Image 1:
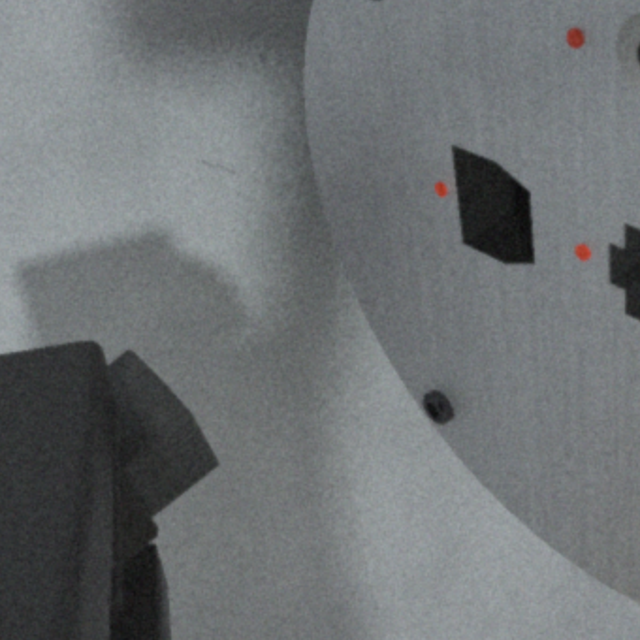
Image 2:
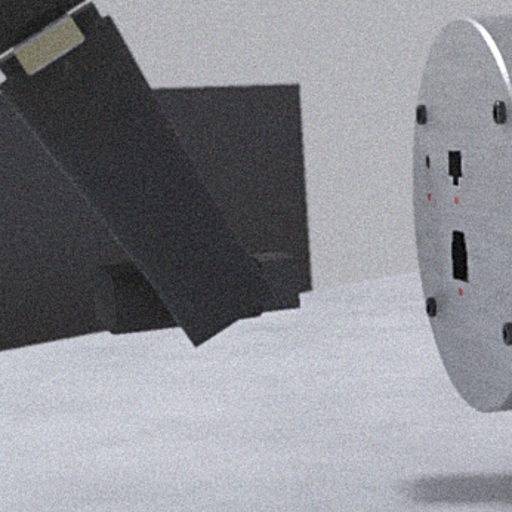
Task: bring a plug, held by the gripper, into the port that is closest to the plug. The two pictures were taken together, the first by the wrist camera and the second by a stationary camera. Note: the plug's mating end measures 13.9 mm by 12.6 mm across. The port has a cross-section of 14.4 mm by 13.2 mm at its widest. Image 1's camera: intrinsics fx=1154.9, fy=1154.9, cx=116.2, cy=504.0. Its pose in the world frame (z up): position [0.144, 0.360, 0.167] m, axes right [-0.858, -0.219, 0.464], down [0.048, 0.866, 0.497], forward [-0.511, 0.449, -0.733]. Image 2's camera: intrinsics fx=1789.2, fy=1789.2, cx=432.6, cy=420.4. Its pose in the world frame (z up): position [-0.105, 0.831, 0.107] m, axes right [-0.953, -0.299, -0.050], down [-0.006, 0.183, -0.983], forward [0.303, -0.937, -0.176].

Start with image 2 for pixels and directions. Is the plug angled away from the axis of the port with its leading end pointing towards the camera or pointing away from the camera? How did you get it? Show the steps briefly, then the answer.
If it were straight, the plug would be seen about 79° from end-on
It's seen about 69° from end-on
Its tail end leans 79 - 69 = 10° towards the camera, so its leading end points away from the camera
Final answer: away

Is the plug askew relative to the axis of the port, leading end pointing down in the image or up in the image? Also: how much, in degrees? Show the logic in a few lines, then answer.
Leading end at (289, 278)
30 mm back along its center line: (176, 292)
If it were straight, that would be at (171, 287)
The difference has a component of 4.6 px down in the image
At about 4.05 px/mm, that's 4.6 / 4.05 = 1.1 mm
Its tail end leans asin(1.1 / 30) = 2° that way, so its leading end points up in the image
Final answer: up, 2 degrees

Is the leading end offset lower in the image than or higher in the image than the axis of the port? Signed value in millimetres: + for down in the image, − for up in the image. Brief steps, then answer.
Leading end at (289, 278), port at (459, 255)
Gap along the axis ≈ 46.1 mm
Pushed straight in, it lands at (463, 265)
Its miss has a component of 9.8 px down in the image
Scale that way ≈ 3.85 px/mm
Offset = 9.8 / 3.85 = 2.5 mm
Final answer: 2.5

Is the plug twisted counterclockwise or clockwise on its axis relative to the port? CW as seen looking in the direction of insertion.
clockwise

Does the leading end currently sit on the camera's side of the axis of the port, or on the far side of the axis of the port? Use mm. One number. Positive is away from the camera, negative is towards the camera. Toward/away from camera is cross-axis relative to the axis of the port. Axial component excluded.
-2.6

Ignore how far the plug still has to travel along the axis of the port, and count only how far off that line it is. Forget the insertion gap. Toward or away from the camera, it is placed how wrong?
Too much toward the camera

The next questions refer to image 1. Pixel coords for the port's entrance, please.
(493, 211)

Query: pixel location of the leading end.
(178, 411)

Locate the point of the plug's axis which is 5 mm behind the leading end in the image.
(145, 437)

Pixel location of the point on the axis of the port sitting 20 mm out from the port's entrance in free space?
(363, 291)

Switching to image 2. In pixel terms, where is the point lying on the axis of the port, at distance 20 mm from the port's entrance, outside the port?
(385, 261)

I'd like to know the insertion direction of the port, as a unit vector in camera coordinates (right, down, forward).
[0.96, -0.10, 0.27]

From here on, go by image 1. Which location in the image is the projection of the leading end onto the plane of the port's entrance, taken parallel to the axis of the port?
(482, 225)
